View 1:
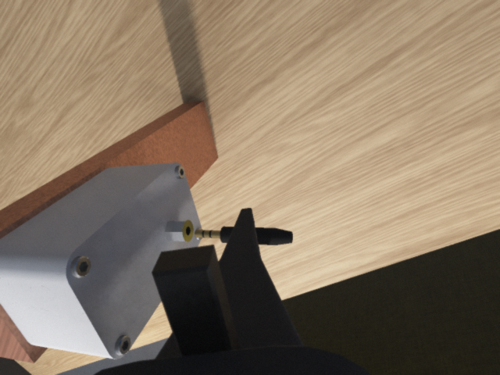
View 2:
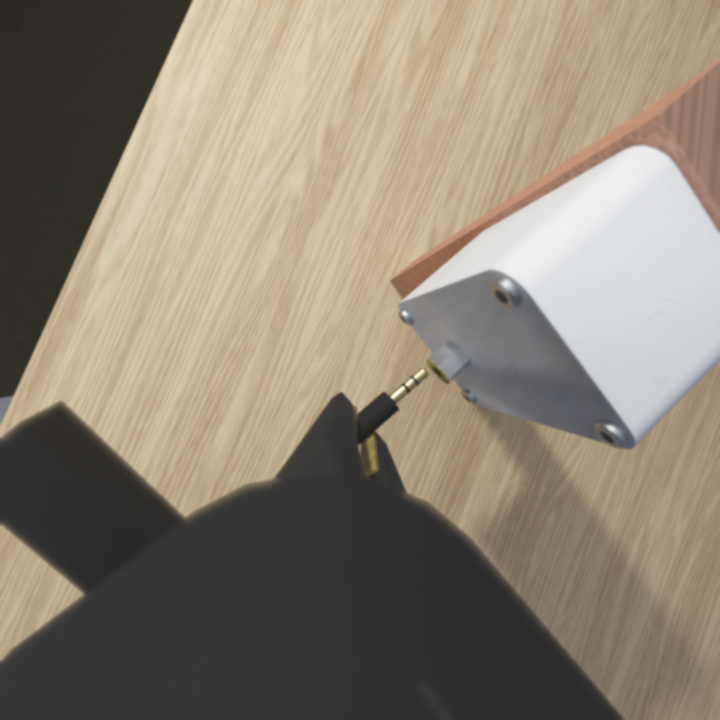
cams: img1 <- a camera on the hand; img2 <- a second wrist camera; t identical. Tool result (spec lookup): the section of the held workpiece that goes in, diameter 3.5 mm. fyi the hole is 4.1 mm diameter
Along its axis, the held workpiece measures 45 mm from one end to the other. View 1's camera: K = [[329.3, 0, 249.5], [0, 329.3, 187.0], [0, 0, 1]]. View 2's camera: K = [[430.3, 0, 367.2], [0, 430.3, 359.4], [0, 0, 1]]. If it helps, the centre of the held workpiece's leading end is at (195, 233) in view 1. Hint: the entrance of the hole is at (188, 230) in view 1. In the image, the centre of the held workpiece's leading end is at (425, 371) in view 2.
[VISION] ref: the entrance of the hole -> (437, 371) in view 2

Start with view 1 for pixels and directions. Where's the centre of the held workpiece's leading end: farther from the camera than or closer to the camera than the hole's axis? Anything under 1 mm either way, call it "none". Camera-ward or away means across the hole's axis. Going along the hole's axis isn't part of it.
farther

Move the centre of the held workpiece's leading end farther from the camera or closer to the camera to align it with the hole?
closer

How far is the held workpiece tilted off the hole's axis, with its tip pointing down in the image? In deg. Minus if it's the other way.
-1

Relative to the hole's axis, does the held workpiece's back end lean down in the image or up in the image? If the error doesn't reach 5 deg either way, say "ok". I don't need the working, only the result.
ok

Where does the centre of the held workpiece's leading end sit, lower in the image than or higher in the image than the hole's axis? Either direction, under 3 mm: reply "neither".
neither

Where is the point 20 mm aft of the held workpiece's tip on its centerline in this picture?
(235, 235)

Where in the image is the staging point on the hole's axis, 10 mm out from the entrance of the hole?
(207, 231)

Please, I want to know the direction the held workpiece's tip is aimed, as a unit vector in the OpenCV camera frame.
[-0.94, 0.01, 0.34]

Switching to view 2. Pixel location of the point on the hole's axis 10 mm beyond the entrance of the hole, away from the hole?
(413, 393)

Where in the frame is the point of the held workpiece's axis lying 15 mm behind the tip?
(388, 402)

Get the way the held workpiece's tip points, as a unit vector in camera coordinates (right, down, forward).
[0.76, -0.63, 0.15]

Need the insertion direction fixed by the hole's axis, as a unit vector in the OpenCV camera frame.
[0.75, -0.65, 0.13]

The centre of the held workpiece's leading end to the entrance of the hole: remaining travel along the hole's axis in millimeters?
3 mm

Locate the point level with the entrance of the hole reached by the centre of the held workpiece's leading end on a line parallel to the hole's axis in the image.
(431, 365)

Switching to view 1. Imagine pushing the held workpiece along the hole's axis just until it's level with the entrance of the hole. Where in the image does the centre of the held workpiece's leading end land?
(190, 233)

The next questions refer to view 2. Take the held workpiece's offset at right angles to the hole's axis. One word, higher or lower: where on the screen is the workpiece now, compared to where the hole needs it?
higher
